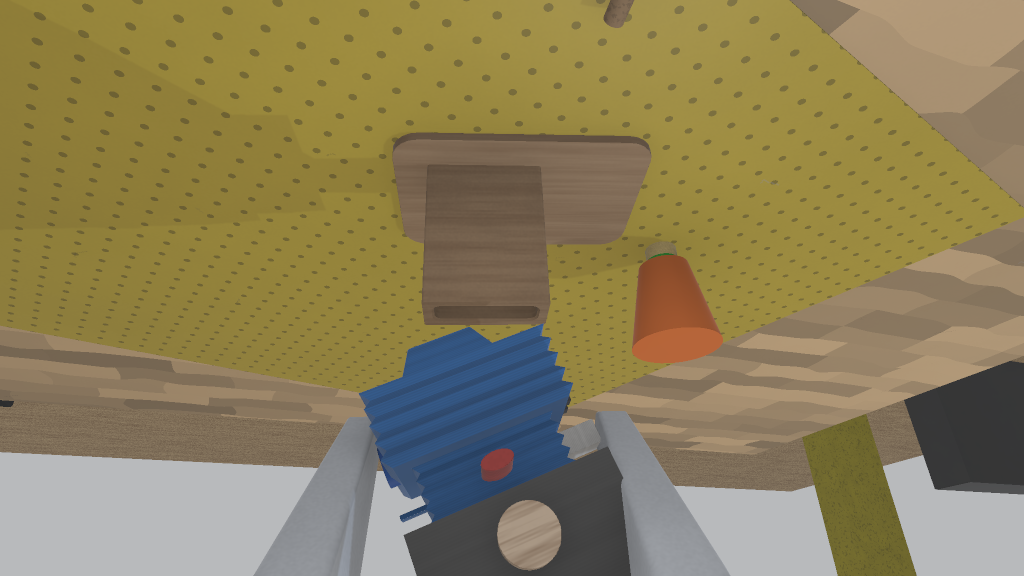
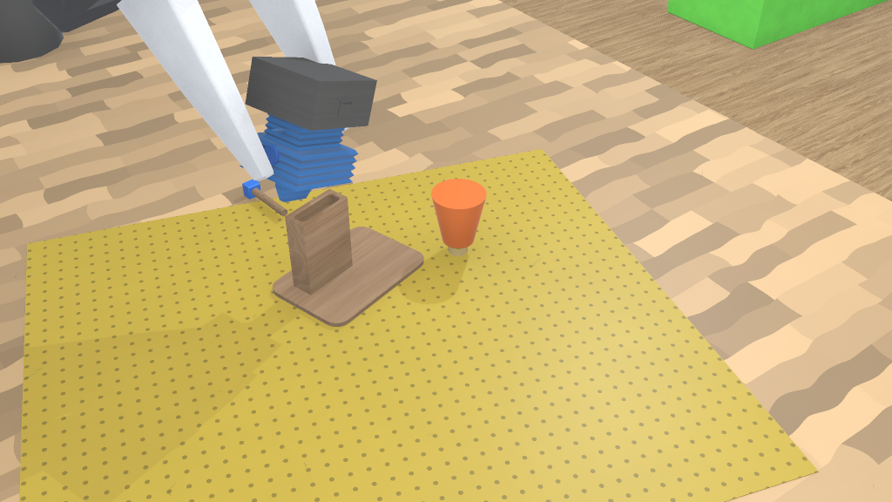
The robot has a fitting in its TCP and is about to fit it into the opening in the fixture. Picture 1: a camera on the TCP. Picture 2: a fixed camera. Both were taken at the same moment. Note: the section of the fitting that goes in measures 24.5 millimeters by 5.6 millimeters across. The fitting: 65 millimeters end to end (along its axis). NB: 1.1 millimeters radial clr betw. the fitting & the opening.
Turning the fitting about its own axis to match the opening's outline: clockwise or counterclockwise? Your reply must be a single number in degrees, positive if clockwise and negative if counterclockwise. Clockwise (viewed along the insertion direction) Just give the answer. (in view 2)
2
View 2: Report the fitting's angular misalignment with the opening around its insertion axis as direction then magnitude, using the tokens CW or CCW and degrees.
CCW 2
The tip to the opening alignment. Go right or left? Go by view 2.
right
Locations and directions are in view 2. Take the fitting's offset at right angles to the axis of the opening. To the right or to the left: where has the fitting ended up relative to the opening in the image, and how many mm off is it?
To the left, 11 mm
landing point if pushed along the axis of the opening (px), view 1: [440, 306]
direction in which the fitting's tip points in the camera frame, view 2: [-0.22, 0.92, 0.33]
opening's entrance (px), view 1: [485, 313]
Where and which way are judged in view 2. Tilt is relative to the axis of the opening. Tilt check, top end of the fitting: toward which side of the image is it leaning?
Right
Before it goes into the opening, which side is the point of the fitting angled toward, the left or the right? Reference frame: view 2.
It's angled toward the left.
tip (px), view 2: [292, 199]
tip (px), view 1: [439, 340]
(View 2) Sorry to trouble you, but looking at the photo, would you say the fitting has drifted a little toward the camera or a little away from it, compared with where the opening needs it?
toward
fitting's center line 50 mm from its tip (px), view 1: [521, 542]
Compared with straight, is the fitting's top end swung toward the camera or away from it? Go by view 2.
The top end is swung away from the camera.
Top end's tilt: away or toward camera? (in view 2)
away
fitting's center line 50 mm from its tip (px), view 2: [310, 99]
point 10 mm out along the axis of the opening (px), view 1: [486, 349]
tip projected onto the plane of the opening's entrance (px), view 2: [294, 214]
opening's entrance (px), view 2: [316, 207]
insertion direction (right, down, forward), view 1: [-0.03, -0.88, 0.48]
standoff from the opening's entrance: 9 mm
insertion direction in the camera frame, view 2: [0.00, 0.80, 0.60]
